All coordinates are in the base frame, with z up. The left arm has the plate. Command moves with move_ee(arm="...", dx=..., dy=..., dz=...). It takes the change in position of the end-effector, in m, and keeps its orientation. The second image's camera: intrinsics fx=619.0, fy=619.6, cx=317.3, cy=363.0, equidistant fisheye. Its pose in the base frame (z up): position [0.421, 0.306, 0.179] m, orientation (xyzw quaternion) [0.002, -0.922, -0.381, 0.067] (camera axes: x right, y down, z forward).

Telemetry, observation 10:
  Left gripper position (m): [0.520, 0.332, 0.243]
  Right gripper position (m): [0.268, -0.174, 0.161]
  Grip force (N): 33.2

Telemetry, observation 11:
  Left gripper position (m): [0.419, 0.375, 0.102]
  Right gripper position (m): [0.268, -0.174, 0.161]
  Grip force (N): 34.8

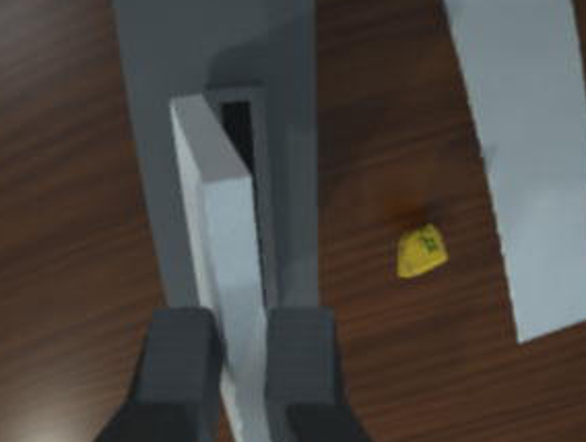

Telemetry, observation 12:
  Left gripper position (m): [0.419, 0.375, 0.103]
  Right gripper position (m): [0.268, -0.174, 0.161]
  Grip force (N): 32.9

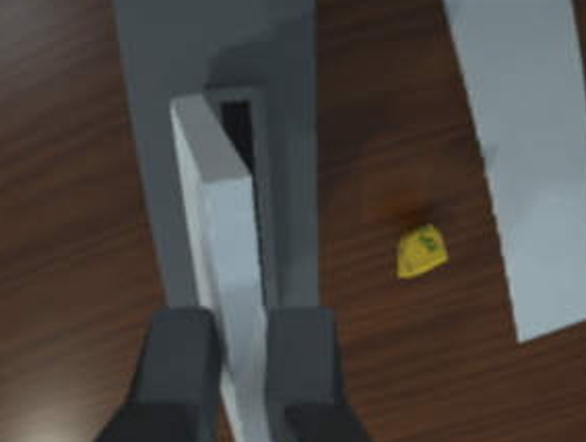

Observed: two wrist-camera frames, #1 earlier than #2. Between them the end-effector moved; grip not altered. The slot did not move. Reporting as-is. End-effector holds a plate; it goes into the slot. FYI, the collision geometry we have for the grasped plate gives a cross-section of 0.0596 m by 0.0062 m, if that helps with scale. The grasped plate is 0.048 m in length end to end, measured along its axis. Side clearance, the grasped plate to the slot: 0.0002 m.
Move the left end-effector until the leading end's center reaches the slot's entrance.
move_ee(arm="left", dx=-0.010, dy=0.006, dz=-0.014)
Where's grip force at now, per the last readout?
32.9 N
